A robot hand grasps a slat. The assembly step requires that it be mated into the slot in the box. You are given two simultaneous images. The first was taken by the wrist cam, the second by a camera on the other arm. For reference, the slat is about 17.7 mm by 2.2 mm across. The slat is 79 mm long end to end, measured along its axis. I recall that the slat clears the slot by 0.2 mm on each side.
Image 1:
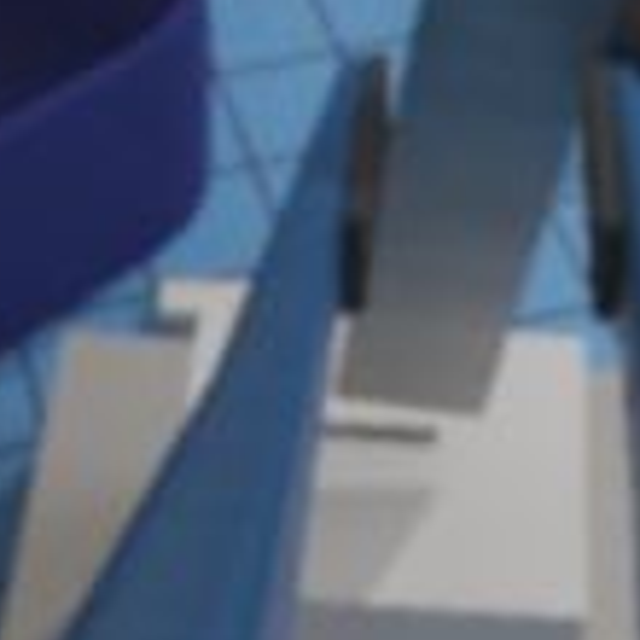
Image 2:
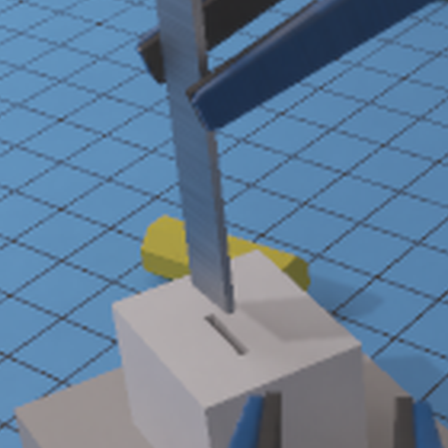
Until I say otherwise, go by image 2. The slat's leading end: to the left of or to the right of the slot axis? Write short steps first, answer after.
Bottom at [213, 298], slot at [226, 334]
Gap along the axis ≈ 6.8 mm
Pushed straight in, it lands at [216, 323]
Its miss has a component of 8.4 px to the left
Scale that way ≈ 4.42 px/mm
Offset = 8.4 / 4.42 = 1.9 mm
Final answer: Left
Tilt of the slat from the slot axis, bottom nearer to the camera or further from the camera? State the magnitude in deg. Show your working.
If it were straight, the slat would be seen about 56° from end-on
It's seen about 62° from end-on
Its tail end leans 62 - 56 = 6° further from the camera, so its bottom points nearer to the camera
Final answer: Nearer, 6 deg
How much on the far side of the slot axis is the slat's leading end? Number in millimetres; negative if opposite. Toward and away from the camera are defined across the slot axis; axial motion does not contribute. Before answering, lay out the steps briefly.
Image 2: bottom at [213, 298], slot at [226, 334]
Image 1: bottom at [407, 401], slot at [361, 431]
Let g be the gap along the axis, d the offset away from image 2's camera, and s the offset to the right in image 2
s ≈ -1.9 mm
In image 2 it looks 8.3 mm out along the axis: 0.81 g + 0.58 d = 8.3
In image 1 it looks 5.1 mm across the axis (right is positive): 0.91 d - 0.41 s = 5.1
Solving: g = 6.8 mm, d = 4.7 mm
Final answer: 4.7
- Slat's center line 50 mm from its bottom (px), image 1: [483, 126]
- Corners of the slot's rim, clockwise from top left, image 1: [286, 417], [438, 428], [437, 446], [284, 435]
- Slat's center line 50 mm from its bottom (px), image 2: [187, 84]
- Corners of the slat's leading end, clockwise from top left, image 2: [191, 285], [200, 282], [235, 312], [227, 315]
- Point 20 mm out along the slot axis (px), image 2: [217, 259]
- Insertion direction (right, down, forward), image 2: [0.06, 0.76, 0.64]
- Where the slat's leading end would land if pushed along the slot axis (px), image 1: [404, 435]
